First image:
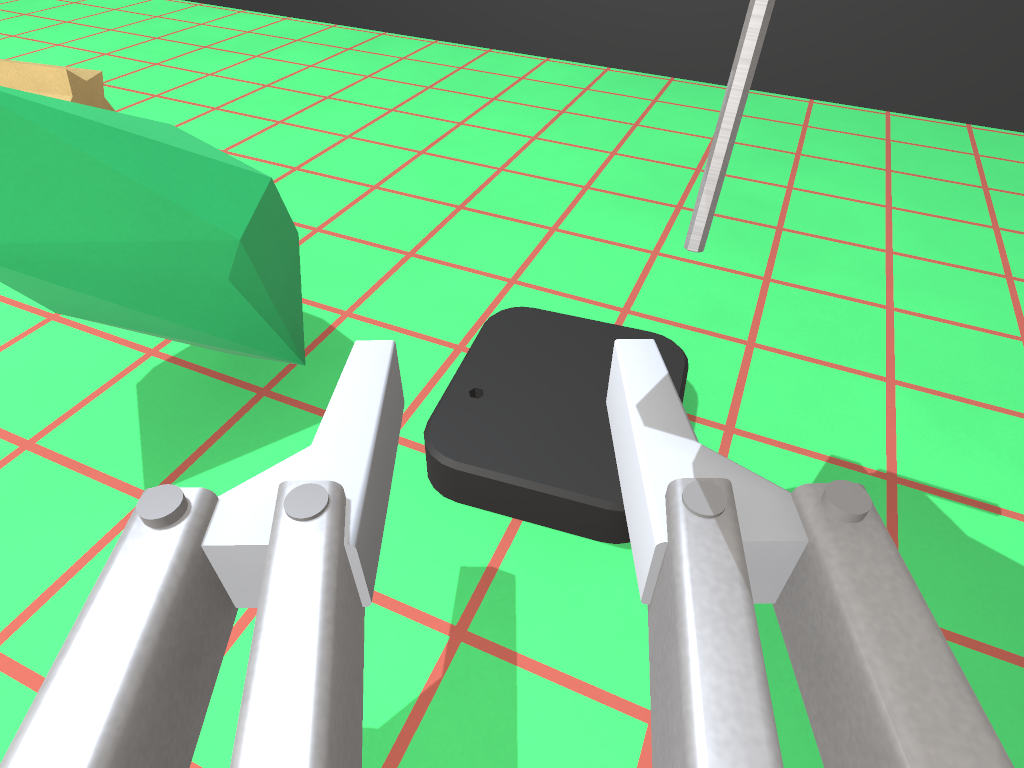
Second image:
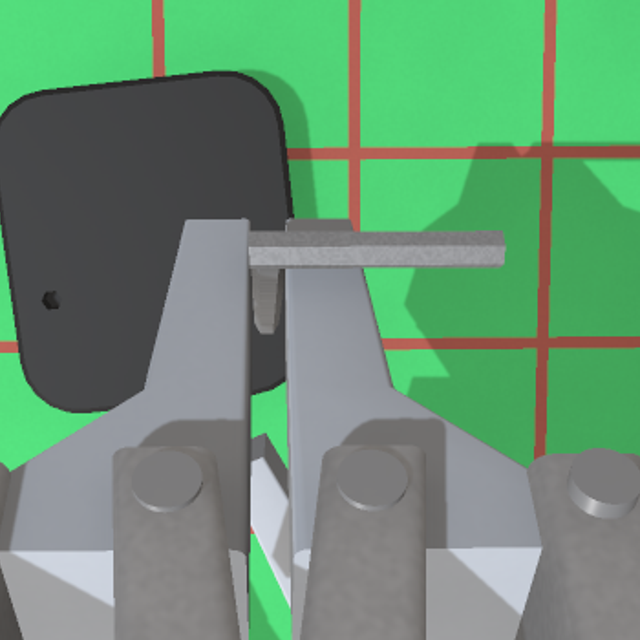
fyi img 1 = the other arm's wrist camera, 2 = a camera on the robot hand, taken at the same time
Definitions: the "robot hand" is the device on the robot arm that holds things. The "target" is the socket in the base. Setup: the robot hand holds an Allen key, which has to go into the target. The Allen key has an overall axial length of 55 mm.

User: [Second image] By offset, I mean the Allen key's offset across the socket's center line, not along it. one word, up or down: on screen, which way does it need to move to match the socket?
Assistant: down
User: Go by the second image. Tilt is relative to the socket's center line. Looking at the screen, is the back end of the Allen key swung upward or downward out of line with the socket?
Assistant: upward
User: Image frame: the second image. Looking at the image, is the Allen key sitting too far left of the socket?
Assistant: No
